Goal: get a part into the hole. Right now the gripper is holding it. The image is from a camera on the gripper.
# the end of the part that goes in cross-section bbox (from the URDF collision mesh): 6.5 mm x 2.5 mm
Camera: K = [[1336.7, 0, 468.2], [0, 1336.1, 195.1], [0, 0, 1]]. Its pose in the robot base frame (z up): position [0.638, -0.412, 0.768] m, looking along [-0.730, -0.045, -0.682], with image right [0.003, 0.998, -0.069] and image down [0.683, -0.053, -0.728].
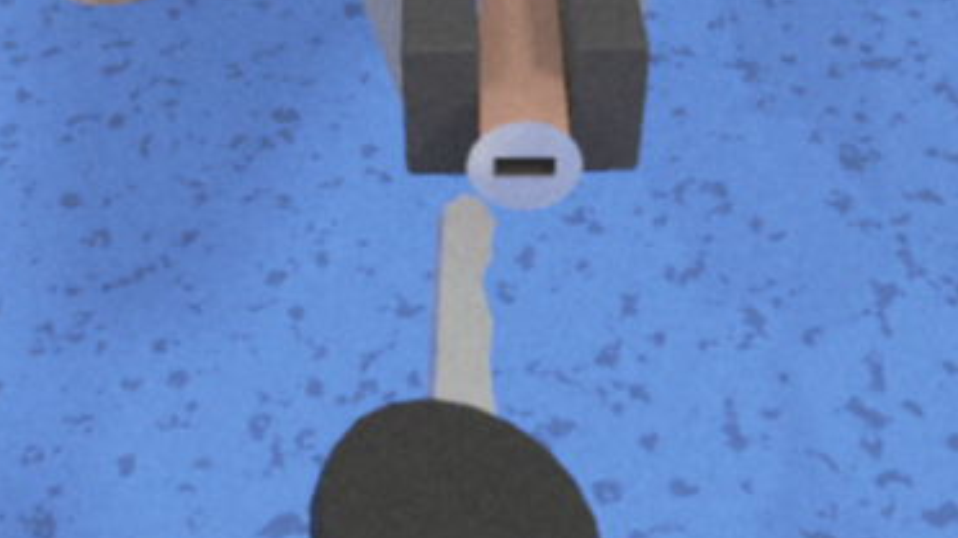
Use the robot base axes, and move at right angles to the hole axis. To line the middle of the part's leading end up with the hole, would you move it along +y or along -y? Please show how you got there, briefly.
Move right ≈ 6.2 mm, along [0.00, 1.00, -0.04]
Move to the far side ≈ -2.9 mm, along [0.04, -0.04, -1.00]
y: 6.2 × 1.0 + -2.9 × -0.04 = 6.3 mm
So: +y
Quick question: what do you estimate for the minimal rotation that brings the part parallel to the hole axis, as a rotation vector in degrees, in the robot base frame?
[0, 0, 1]
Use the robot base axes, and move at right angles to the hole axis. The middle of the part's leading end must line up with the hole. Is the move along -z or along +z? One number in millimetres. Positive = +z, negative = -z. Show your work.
Move right ≈ 6.2 mm, along [0.00, 1.00, -0.04]
Move to the far side ≈ -2.9 mm, along [0.04, -0.04, -1.00]
z: 6.2 × -0.04 + -2.9 × -1.0 = 2.7 mm
So: 2.7
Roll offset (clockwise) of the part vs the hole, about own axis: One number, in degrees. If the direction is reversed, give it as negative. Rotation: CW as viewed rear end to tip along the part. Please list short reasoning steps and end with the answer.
Across its tip, its midline runs from (460, 201) to (476, 207)
Matched to the hole, that would run from (459, 204) to (477, 204)
So it's rolled about 23° clockwise
So: 23
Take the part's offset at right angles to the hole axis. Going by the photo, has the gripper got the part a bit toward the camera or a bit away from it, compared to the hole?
A bit away from the camera, 2.9 mm.
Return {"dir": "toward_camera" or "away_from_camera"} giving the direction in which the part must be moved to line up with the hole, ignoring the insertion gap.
{"dir": "toward_camera"}
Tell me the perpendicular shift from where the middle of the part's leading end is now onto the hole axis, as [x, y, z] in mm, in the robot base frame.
[-0.1, 6.3, 2.7]
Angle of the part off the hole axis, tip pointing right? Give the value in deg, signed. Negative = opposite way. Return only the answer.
1
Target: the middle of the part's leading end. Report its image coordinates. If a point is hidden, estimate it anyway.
(468, 204)
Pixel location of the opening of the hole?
(524, 167)
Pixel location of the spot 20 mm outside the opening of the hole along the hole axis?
(531, 296)
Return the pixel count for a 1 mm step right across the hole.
9.2
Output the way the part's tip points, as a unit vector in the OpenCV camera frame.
[0.02, -0.65, 0.76]
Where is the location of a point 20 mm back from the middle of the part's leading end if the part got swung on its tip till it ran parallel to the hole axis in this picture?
(468, 338)
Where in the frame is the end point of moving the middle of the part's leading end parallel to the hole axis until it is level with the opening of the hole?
(468, 188)
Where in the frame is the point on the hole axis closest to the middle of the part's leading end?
(525, 182)
